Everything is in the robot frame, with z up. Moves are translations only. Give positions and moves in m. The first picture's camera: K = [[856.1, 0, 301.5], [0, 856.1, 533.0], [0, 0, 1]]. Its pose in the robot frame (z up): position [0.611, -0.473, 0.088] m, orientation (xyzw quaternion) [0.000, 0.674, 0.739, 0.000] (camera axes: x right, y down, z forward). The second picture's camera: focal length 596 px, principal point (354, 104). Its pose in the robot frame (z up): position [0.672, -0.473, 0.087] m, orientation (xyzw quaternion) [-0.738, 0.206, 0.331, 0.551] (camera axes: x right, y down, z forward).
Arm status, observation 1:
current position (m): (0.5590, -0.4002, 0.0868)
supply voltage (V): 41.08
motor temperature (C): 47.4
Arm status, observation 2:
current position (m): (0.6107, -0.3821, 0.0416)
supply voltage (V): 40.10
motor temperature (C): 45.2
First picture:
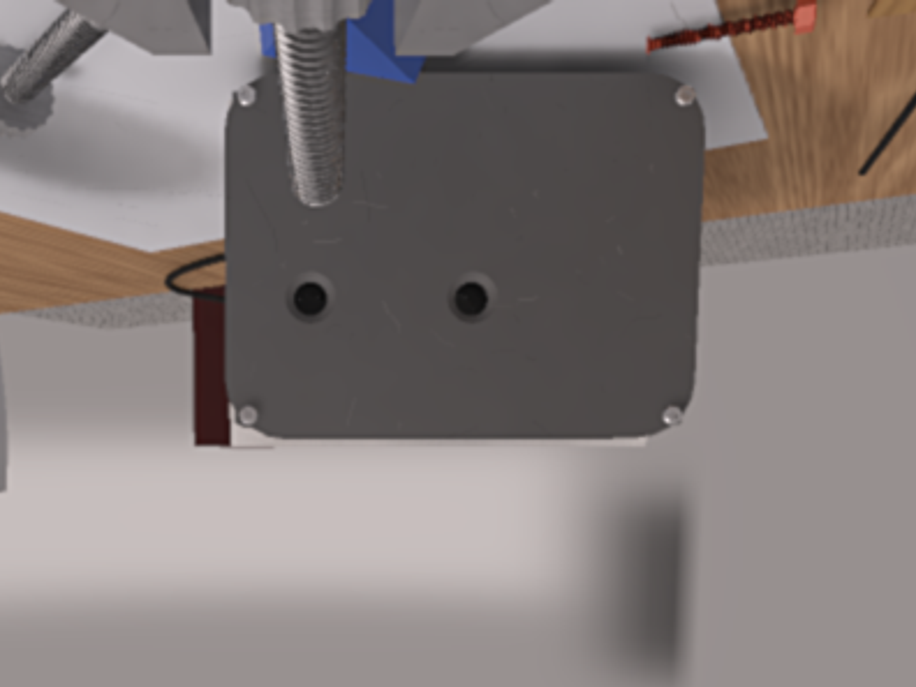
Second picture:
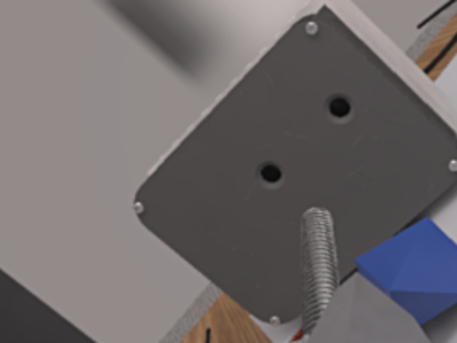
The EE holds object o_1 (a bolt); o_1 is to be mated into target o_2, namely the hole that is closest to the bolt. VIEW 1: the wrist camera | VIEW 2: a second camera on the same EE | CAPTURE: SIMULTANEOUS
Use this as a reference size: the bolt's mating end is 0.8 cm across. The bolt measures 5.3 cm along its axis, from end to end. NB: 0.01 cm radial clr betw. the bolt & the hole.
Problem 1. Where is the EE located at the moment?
(0.6107, -0.3821, 0.0416)
